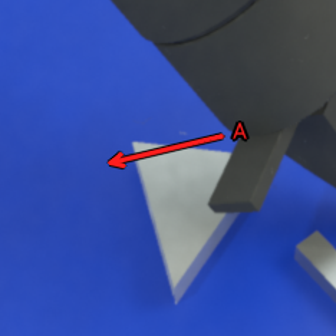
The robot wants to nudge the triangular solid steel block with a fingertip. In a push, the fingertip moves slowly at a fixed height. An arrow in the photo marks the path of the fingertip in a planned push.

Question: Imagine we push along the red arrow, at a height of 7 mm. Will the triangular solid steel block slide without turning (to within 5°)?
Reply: No
